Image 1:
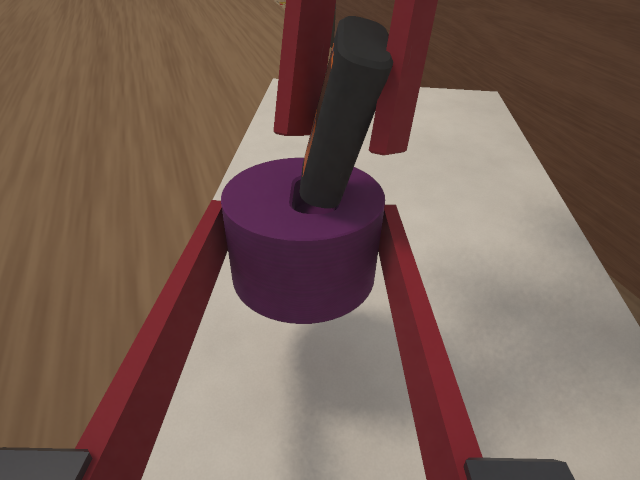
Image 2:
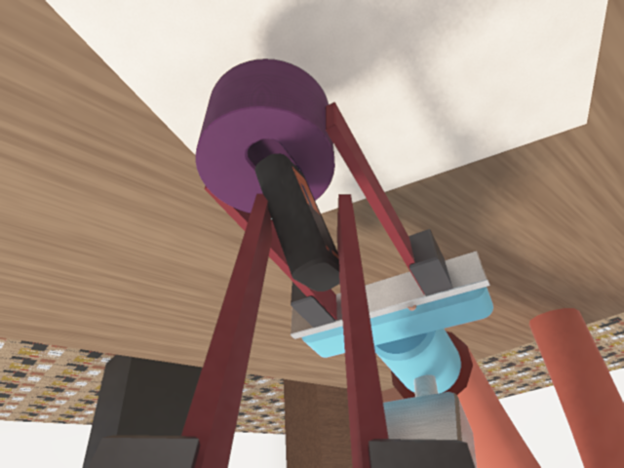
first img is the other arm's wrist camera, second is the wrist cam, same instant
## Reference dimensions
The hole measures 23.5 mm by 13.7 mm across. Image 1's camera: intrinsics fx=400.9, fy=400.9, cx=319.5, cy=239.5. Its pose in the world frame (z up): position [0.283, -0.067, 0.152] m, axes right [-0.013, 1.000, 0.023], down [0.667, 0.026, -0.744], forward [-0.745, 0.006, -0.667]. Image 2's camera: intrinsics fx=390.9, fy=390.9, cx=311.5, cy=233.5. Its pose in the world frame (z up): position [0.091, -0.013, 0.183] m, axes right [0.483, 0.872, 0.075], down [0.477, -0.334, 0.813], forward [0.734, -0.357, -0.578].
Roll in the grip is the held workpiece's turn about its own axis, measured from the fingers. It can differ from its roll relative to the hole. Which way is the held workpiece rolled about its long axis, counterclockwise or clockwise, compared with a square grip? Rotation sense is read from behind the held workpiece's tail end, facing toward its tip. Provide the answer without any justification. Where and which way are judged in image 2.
counterclockwise

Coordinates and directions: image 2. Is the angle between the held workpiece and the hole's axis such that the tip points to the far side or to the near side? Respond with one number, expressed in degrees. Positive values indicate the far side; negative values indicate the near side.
-4.8

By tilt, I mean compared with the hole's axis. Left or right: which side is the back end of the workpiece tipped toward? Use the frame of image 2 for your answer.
Right

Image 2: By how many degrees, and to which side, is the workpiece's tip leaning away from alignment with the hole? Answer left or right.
18.0 degrees, left

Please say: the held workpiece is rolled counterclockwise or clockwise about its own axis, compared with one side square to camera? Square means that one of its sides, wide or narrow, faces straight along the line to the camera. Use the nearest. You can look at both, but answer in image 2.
counterclockwise

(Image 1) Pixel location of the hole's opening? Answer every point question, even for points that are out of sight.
[314, 192]

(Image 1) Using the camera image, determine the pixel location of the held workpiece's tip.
[320, 183]

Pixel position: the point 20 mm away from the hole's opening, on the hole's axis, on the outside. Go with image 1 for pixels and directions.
[315, 131]

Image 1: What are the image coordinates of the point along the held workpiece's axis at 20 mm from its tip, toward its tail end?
[337, 130]

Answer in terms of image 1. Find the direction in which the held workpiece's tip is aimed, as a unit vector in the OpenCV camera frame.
[-0.22, 0.61, 0.76]

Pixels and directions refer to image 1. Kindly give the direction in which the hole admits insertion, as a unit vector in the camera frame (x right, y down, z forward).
[-0.02, 0.81, 0.59]

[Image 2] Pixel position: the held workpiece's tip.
[280, 172]

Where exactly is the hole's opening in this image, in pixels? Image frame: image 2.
[274, 165]

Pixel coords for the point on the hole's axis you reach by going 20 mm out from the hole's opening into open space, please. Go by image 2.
[272, 204]

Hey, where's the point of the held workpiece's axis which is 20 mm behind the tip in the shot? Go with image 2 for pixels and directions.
[296, 214]

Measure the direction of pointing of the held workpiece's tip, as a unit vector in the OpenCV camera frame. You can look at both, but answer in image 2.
[-0.32, -0.79, 0.52]

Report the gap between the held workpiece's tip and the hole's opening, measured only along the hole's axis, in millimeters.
4

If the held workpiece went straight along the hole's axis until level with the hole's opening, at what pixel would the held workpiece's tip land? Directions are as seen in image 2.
[280, 165]

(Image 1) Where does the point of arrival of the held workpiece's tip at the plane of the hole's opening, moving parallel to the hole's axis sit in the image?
[320, 194]
